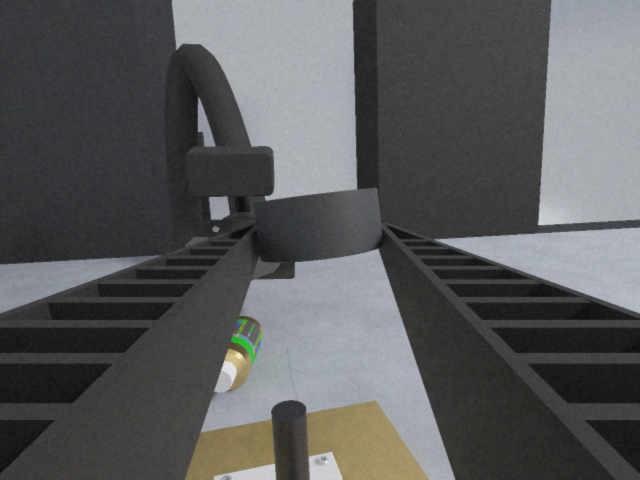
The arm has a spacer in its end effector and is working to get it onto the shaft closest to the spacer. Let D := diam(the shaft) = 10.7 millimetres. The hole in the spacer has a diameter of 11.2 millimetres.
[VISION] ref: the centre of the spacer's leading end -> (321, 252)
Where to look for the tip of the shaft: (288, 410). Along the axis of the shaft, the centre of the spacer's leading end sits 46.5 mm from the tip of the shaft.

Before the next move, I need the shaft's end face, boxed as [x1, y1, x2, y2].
[271, 400, 306, 421]

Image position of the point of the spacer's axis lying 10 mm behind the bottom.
(317, 220)

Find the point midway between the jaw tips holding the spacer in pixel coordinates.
(319, 233)

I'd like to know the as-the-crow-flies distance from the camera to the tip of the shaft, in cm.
13.3 cm

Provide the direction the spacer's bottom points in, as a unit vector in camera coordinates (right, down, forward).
[0.12, 0.99, 0.08]

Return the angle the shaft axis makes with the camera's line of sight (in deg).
57.0

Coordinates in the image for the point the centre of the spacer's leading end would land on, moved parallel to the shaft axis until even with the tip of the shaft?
(327, 389)

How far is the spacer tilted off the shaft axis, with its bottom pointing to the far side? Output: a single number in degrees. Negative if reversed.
-6.1

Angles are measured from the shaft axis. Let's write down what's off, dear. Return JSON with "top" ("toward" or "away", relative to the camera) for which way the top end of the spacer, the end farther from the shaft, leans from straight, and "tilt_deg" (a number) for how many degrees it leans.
{"top": "away", "tilt_deg": 6.1}

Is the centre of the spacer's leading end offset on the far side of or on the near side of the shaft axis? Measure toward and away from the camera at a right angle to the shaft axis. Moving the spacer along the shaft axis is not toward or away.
far side

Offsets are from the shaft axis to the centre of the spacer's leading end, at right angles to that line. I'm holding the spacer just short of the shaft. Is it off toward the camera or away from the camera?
It's off away from the camera.

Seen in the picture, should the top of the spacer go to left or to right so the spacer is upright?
right

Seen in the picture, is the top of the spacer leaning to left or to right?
left
